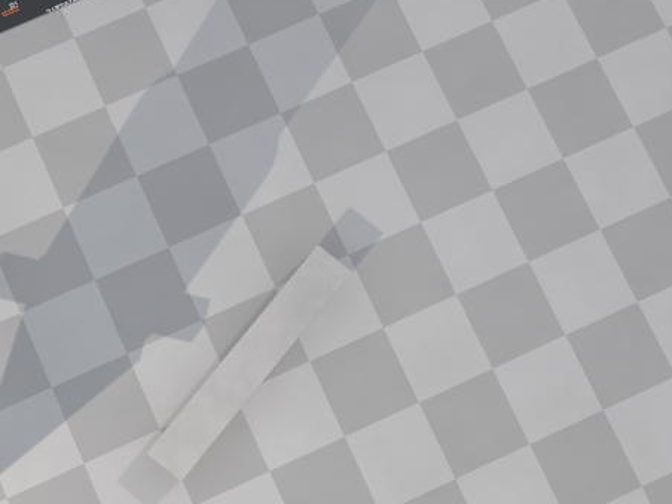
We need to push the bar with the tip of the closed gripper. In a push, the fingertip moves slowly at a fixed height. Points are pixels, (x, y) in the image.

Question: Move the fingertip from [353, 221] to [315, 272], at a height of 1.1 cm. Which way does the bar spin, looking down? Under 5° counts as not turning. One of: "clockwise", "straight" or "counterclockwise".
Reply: straight
